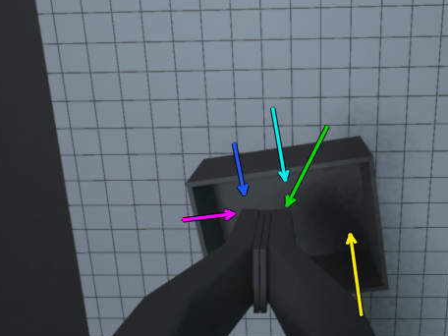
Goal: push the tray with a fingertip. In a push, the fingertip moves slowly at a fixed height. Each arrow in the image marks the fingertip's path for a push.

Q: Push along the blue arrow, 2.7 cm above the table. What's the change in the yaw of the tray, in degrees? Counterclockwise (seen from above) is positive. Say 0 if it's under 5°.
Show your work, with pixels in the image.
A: The push goes from [234, 144] to [244, 193].
In the image, it goes mostly down.
The center of mass is at [290, 215].
The push's line passes left of the center of mass.
Pushing down, left of the center of mass, turns it counterclockwise.
Answer: 14
